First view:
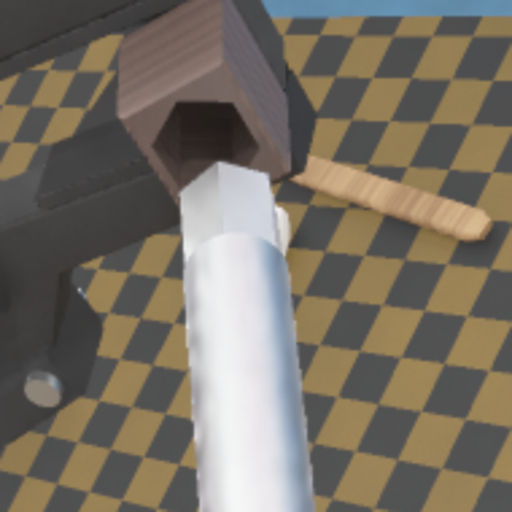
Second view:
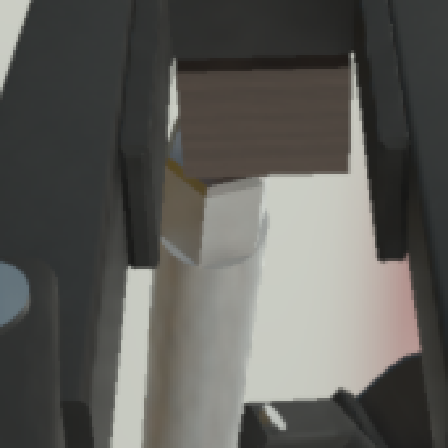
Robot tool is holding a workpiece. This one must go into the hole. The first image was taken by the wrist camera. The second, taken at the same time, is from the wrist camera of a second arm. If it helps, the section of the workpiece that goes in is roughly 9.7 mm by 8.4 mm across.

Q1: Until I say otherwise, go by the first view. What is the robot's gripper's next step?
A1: Tilt the workpiece's tail end 3 deg left and 5 deg closer to the camera, pivoting on its tip. Turn it 18 deg counterclockwise, as seen from its tail end. Move the workpiece 2 mm left and 3 mm closer to the camera. Then guide it straight in.
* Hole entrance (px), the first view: (206, 147)
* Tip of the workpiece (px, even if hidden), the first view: (229, 200)
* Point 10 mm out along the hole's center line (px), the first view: (206, 213)
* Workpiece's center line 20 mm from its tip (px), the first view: (243, 358)
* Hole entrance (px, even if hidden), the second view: (265, 120)
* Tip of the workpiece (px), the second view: (219, 145)
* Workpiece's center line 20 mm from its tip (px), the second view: (205, 285)
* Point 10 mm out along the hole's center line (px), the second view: (268, 196)
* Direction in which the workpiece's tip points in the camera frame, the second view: [0.08, -0.75, -0.66]
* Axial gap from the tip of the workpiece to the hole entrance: 3 mm
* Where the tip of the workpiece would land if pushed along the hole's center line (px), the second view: (217, 120)
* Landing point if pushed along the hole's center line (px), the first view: (228, 179)
